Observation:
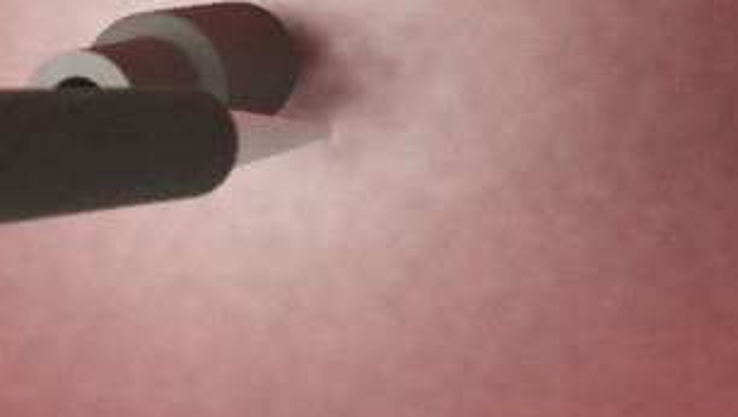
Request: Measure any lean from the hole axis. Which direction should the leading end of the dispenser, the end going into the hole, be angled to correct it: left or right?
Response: left
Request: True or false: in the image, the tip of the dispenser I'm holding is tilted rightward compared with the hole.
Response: True
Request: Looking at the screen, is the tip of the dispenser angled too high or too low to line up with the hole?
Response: Too low
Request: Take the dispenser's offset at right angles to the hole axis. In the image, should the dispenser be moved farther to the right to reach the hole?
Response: No
